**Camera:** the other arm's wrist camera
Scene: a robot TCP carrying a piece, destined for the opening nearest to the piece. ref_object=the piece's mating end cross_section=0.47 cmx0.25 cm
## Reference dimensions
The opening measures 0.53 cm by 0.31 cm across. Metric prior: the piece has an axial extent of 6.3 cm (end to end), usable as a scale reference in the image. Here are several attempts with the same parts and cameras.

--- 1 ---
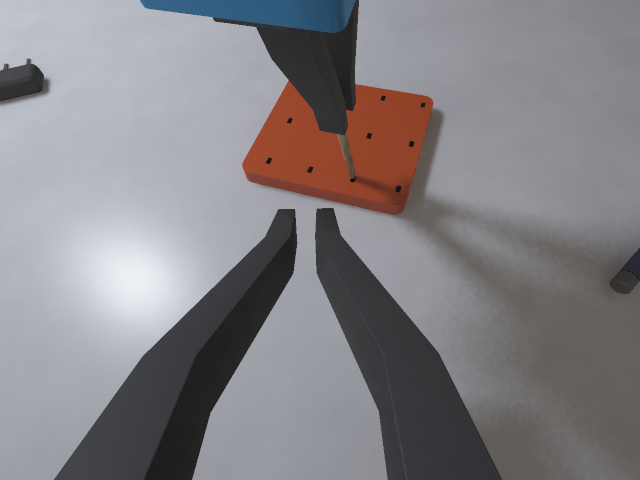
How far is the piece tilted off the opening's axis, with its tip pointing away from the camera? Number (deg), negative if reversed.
-3
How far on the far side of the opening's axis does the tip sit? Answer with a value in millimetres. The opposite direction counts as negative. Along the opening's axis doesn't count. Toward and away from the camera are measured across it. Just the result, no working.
+1.2
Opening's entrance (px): (353, 179)
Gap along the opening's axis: 1.7 mm

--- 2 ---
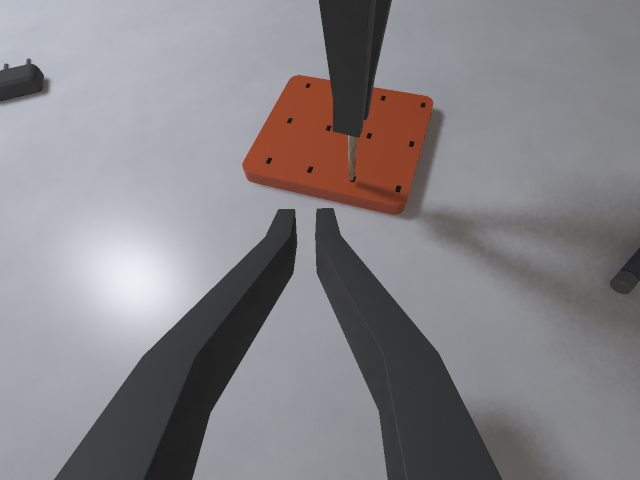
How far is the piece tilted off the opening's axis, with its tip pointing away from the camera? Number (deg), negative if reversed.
0
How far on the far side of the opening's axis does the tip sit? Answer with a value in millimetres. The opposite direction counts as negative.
-2.8
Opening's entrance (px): (353, 179)
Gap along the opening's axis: 4.6 mm
